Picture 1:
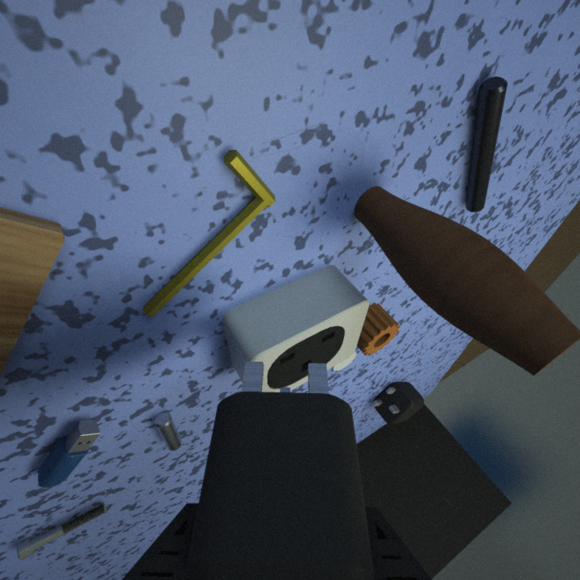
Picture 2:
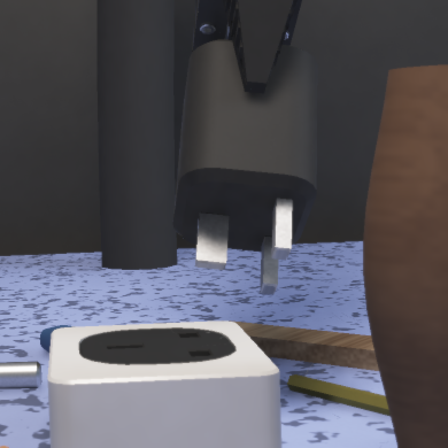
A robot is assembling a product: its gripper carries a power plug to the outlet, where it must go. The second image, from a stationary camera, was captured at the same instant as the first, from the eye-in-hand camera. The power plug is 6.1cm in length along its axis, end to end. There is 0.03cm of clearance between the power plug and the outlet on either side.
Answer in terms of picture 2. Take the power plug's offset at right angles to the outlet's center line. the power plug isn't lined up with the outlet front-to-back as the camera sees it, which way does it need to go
forward, toward the camera
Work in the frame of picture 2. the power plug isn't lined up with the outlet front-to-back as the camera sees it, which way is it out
back, away from the camera
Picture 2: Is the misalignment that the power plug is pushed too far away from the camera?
Yes
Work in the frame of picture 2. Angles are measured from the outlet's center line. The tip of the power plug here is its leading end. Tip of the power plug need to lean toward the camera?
No
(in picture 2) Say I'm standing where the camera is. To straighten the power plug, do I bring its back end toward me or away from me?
Toward
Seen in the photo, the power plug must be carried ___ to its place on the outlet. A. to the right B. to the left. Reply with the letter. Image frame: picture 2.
B
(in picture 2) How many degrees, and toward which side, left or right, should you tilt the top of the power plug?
6 degrees, left
